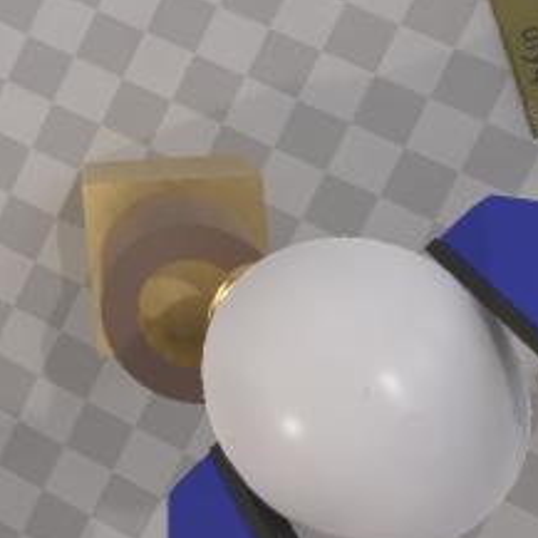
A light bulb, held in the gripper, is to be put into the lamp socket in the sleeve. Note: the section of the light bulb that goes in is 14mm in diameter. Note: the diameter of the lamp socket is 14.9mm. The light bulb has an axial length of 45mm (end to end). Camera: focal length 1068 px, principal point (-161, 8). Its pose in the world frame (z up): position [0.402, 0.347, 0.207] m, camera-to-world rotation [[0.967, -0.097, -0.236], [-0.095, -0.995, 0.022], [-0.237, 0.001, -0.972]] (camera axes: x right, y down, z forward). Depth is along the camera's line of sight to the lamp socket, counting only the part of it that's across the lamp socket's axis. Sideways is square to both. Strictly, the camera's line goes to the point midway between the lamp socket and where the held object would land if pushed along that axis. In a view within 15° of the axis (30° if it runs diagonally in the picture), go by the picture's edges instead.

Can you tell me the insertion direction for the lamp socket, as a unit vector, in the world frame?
[0.00, 0.00, -1.00]

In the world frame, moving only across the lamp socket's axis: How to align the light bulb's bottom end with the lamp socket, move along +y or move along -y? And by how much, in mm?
-y, 2.8 mm

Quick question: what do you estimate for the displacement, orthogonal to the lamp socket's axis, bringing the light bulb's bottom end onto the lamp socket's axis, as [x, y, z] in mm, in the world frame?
[-7.7, -2.8, 0.0]

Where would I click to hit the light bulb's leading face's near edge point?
(241, 265)

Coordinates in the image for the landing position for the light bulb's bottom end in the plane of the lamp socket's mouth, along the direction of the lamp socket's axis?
(250, 291)

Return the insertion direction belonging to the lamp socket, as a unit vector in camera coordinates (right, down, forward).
[0.24, 0.00, 0.97]

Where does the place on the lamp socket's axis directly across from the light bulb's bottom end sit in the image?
(201, 339)

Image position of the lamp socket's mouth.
(193, 314)

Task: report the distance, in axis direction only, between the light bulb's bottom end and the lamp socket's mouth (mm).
11.8 mm

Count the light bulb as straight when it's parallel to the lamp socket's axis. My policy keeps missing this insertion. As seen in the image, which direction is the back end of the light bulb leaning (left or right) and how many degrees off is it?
Right, 9 degrees

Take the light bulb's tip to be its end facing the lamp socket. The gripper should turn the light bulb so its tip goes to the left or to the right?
So the tip goes to the right.

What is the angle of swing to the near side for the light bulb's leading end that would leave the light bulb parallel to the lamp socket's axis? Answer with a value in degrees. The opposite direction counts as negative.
1

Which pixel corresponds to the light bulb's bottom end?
(262, 316)

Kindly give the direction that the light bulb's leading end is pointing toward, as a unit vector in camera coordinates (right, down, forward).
[0.10, 0.06, 0.99]
